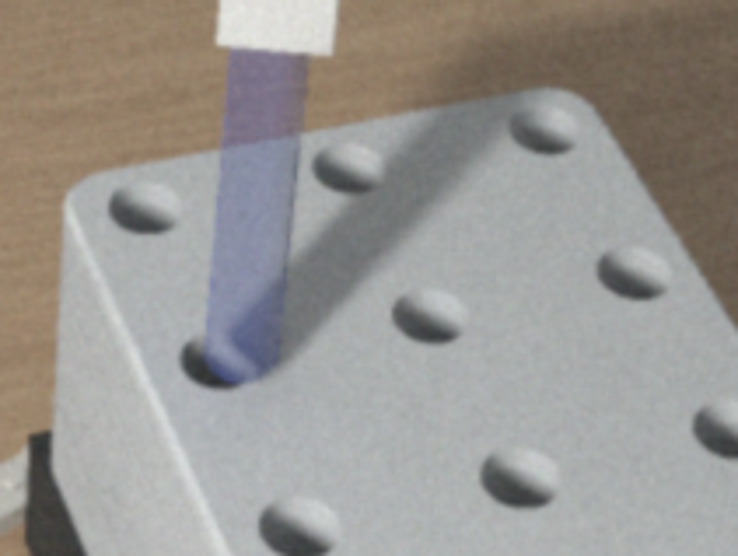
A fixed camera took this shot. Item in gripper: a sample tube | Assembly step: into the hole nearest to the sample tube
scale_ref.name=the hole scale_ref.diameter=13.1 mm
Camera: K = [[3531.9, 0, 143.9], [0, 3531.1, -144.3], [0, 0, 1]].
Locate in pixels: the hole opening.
[218, 361]

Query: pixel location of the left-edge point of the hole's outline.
[179, 357]

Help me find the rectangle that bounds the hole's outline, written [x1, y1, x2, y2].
[179, 332, 258, 389]

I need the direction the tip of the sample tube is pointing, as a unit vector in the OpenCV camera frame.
[-0.05, 0.79, 0.61]

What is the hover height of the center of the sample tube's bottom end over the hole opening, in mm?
1.2

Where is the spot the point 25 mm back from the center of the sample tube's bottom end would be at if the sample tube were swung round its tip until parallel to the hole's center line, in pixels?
[251, 248]

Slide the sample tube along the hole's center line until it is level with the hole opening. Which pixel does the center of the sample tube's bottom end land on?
[240, 364]

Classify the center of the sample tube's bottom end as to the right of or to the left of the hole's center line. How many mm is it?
3.6 mm right

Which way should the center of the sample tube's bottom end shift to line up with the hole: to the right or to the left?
Left
